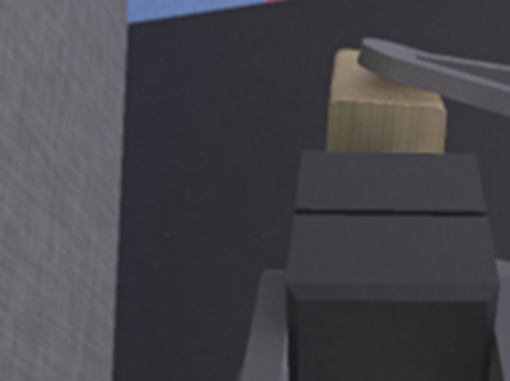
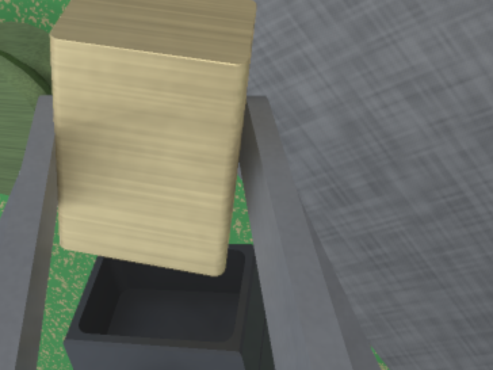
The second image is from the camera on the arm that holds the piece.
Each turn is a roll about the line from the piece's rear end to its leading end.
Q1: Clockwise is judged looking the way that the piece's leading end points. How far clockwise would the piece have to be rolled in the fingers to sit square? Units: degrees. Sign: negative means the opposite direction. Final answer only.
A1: -13
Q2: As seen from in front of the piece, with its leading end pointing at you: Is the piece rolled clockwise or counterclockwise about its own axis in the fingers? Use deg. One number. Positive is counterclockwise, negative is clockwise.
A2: 13
